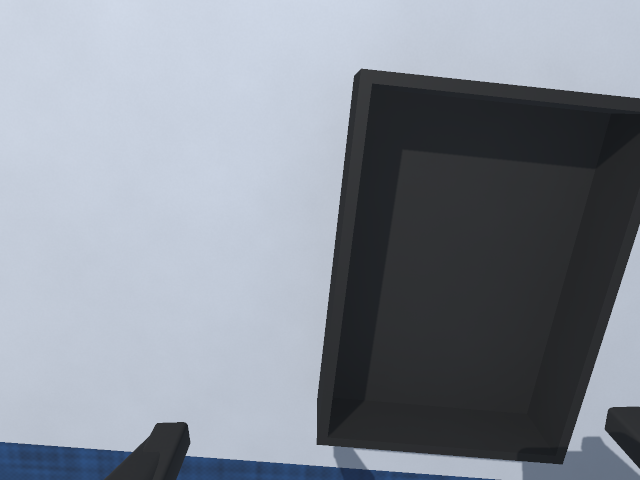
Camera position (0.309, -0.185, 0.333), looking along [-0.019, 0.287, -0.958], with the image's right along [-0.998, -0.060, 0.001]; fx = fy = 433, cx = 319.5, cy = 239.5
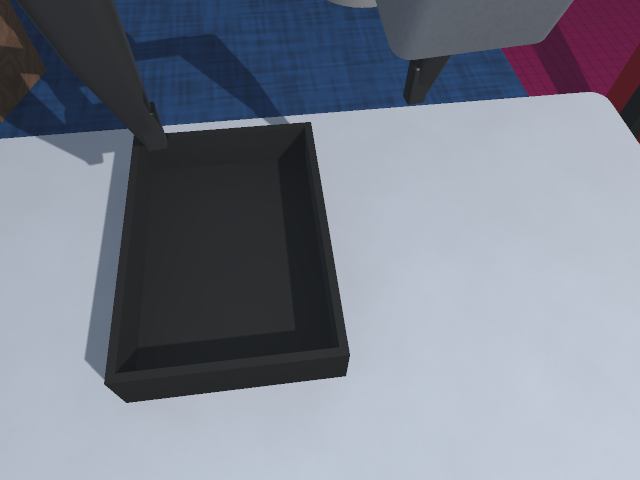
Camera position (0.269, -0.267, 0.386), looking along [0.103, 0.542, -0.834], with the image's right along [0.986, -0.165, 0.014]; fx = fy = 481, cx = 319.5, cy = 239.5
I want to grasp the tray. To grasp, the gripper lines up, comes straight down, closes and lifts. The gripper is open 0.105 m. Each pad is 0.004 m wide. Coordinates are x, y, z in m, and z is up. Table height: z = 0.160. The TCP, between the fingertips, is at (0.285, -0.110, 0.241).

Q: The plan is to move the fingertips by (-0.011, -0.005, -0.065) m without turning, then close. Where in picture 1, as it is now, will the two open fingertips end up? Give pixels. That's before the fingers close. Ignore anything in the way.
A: (263, 305) and (530, 295)

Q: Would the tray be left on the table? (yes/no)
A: no

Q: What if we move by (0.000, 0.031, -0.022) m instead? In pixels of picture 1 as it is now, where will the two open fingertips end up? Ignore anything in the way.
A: (211, 464) and (538, 453)

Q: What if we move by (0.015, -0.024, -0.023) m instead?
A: (157, 304) and (522, 290)

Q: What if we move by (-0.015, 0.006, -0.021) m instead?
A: (260, 401) and (606, 389)
